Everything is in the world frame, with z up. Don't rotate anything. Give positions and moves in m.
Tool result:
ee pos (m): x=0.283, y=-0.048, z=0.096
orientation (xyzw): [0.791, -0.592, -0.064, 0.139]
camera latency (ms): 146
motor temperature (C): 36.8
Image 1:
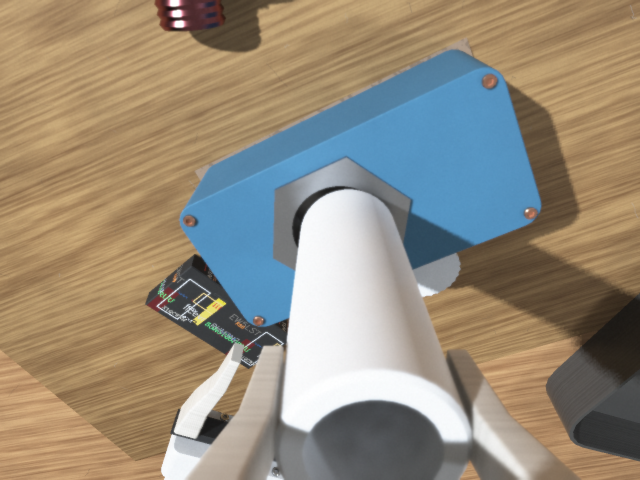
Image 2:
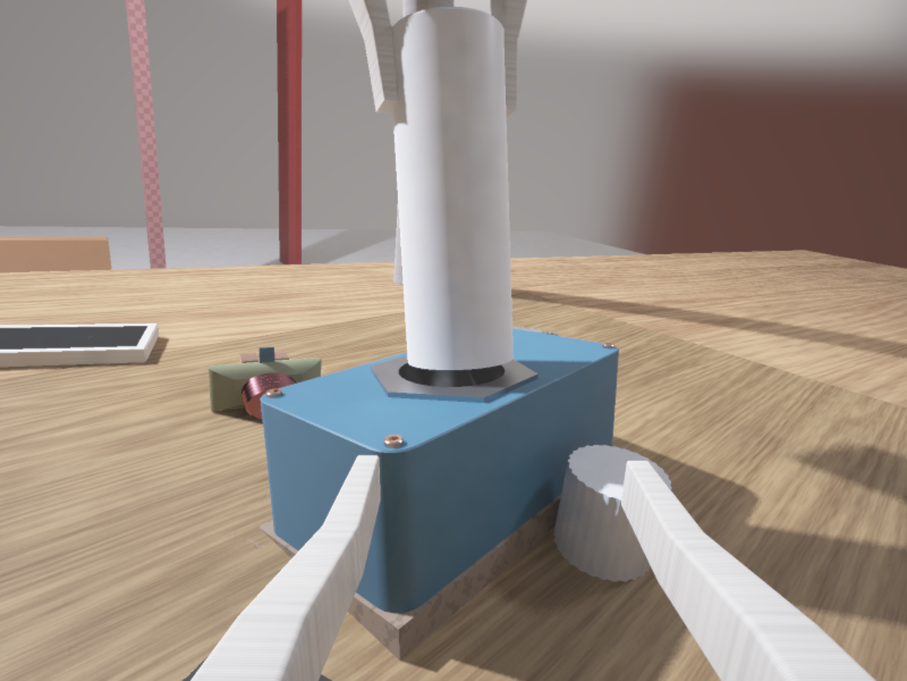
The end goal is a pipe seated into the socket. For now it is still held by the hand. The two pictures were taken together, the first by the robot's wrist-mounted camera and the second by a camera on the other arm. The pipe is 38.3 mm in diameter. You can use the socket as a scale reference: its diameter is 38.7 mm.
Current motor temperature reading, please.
36.8 C
